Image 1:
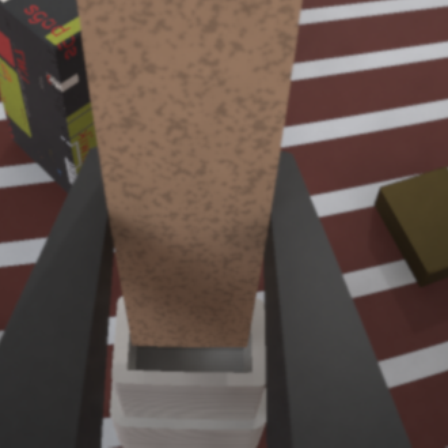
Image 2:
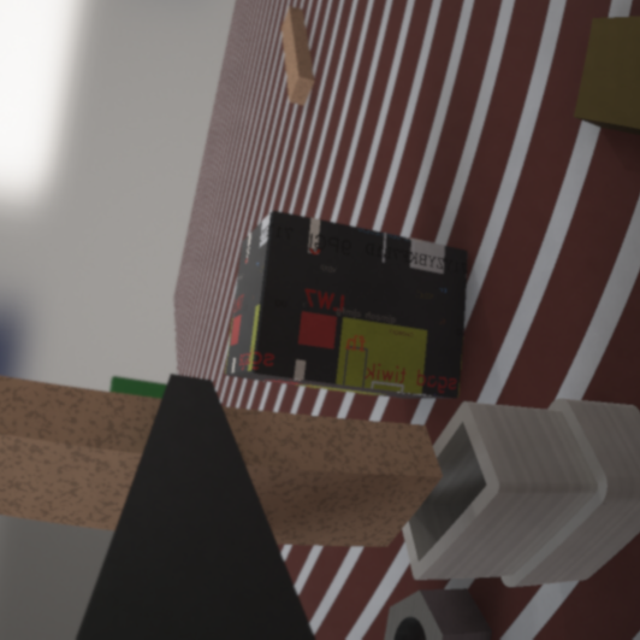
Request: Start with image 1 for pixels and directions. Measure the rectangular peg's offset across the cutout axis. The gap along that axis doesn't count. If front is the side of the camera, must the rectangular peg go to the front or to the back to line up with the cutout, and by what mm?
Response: To the front, 1.0 mm.
